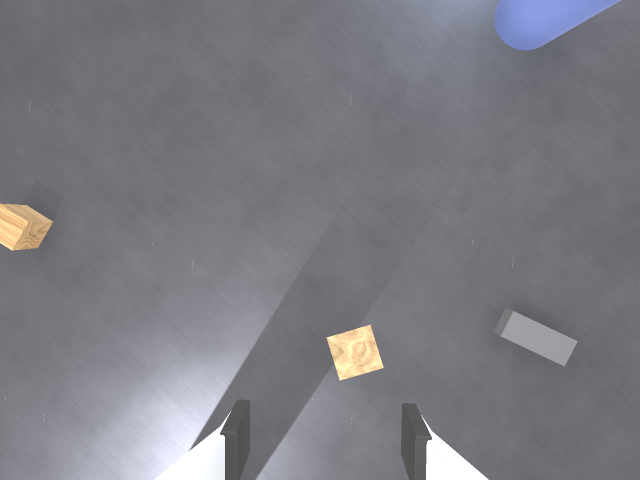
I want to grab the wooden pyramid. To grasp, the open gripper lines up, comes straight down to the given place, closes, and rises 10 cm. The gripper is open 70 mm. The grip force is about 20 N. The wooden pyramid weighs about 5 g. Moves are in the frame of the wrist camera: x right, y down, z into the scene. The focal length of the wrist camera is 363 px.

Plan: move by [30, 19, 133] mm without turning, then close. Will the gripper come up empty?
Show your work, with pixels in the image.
Open fingertips: [317, 366] and [401, 367]
Their height above the table: 11 mm
Way in: clear.
The fingers overlap it by 3 mm from their tips.
They meet a corner or a slope.
That's too steep for friction to hold.
Answer: Yes.
